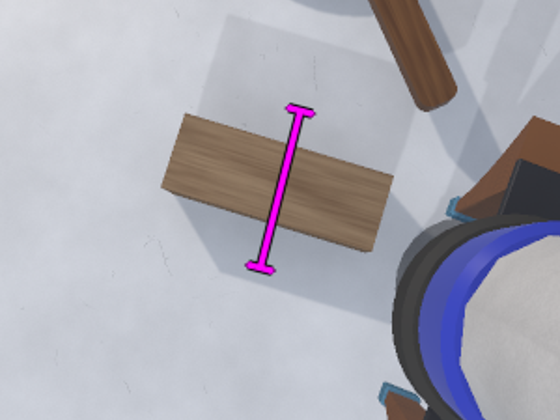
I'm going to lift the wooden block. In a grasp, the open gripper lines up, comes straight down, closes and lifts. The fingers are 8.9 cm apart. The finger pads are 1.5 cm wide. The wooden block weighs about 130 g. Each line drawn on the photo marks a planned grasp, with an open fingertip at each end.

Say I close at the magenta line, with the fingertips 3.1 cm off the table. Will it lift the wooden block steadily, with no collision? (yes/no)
yes
